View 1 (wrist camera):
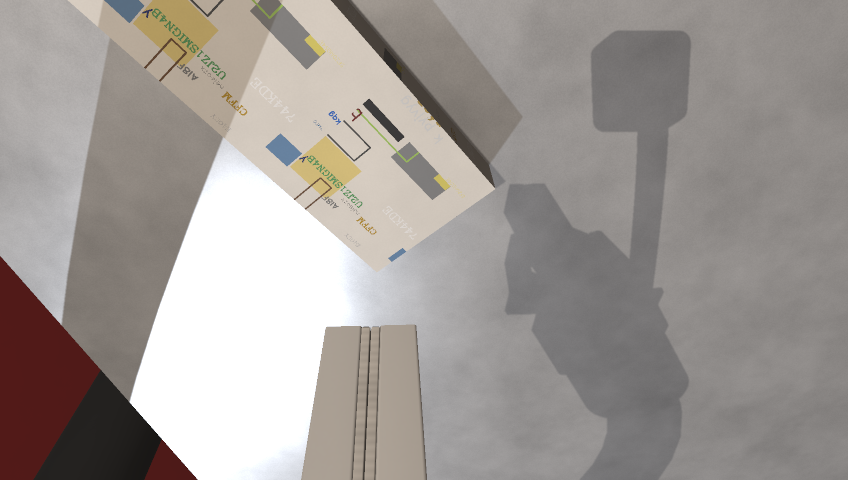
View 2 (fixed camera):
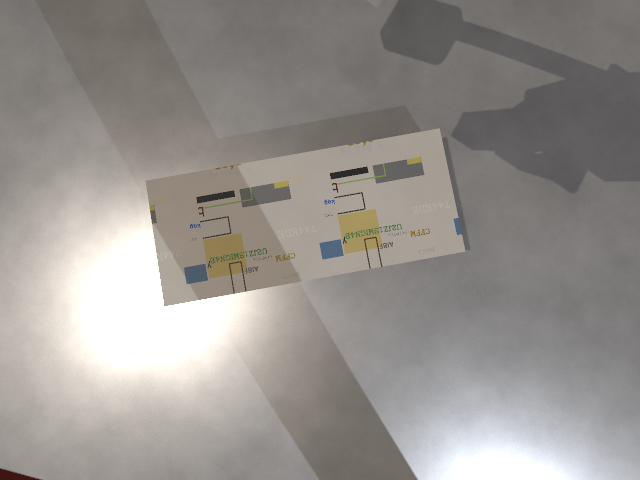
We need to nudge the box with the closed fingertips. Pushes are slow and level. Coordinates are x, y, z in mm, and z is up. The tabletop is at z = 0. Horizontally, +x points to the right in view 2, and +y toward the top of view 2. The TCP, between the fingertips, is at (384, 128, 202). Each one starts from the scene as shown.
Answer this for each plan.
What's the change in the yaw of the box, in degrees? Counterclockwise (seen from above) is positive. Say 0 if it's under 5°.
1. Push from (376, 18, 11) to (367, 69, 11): 0
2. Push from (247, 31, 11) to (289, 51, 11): 0
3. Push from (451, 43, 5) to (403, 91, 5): 25
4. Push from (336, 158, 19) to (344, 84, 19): 23
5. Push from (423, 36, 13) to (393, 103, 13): 29
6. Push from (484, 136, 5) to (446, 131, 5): 0
